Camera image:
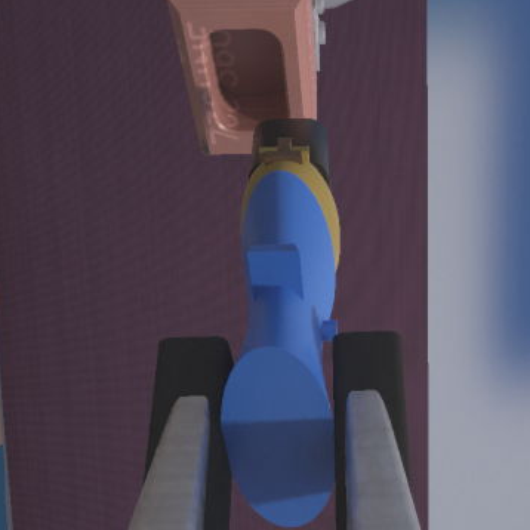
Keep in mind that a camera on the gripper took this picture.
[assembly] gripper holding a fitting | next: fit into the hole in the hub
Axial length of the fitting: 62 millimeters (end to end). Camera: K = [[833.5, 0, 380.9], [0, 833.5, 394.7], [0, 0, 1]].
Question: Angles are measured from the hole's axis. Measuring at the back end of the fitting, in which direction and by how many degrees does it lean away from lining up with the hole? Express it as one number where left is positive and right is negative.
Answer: +2°

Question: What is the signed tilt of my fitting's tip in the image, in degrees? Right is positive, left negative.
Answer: 2°

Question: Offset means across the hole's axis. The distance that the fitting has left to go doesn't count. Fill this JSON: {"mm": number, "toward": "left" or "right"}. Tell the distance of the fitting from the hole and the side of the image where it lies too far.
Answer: {"mm": 8.5, "toward": "right"}

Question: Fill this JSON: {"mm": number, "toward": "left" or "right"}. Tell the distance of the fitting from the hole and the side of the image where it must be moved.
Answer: {"mm": 8.5, "toward": "left"}

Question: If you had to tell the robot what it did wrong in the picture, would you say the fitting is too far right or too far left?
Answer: I'd say it's too far right.

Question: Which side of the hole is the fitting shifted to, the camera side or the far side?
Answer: The far side, 6.6 mm.

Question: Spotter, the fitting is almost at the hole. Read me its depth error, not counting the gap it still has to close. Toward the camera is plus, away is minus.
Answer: -6.6 mm

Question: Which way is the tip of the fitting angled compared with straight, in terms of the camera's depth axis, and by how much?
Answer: Away from the camera, 12°
